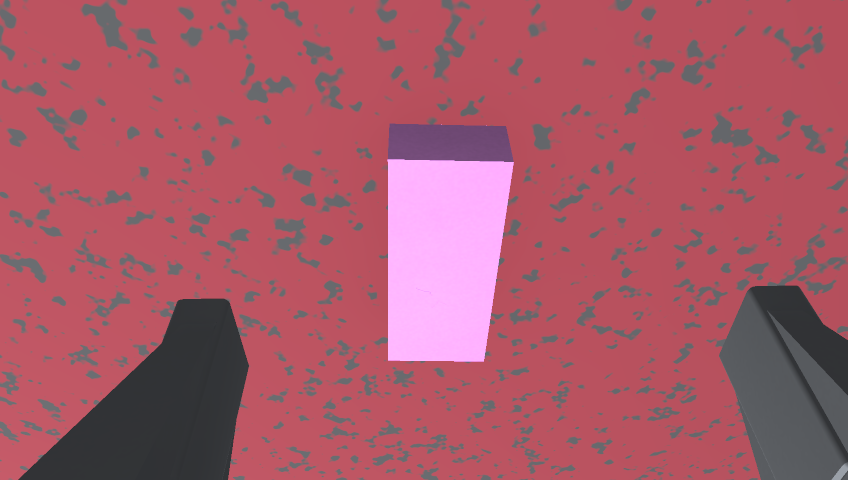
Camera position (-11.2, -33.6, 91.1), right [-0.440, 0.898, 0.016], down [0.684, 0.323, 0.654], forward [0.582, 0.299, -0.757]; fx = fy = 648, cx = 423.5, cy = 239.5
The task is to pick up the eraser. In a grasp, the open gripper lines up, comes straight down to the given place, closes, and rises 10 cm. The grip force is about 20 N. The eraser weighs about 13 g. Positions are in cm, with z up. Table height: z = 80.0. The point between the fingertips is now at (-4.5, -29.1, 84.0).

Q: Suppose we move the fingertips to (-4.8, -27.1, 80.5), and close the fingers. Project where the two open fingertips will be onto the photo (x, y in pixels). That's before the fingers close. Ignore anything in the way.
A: (369, 225) and (749, 217)

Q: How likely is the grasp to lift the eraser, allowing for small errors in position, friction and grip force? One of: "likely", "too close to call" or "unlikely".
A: likely

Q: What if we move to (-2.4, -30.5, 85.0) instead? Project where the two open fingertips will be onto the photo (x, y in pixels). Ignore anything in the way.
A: (109, 431) and (597, 419)

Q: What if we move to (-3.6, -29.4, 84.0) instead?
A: (211, 361) and (682, 350)
